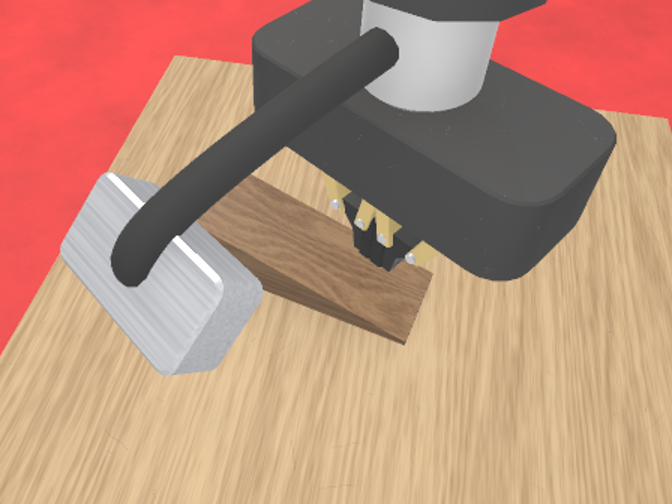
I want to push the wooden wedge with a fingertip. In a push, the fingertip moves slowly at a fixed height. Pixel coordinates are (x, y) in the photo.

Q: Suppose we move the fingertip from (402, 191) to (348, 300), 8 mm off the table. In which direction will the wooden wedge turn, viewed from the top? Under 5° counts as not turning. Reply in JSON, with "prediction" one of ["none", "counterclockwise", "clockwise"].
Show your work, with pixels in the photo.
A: In the photo, it goes mostly down.
The center of mass is at (282, 244). Projected to the push's height, it's at (282, 249).
The push's line passes right of the center of mass.
Pushing down, right of the center of mass, turns it clockwise.
Answer: {"prediction": "clockwise"}
